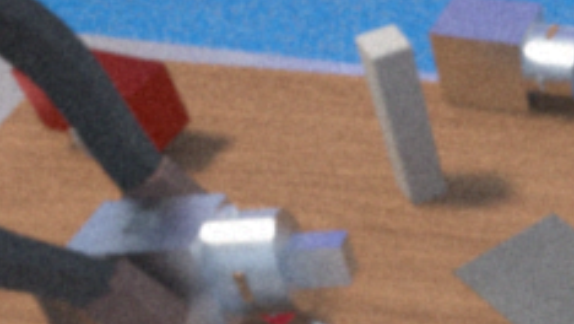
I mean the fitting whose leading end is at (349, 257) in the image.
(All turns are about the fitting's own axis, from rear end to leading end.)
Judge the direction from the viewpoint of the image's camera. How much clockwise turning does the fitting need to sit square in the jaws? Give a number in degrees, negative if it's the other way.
-10
